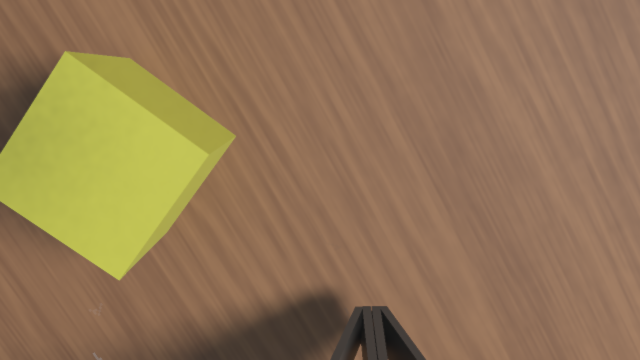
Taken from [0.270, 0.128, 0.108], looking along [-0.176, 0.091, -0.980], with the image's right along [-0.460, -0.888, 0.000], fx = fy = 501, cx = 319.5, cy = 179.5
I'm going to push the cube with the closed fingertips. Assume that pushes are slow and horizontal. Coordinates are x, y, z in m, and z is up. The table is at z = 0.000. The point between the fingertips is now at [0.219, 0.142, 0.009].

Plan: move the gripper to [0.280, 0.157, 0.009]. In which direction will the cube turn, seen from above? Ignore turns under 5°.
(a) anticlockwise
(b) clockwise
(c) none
a
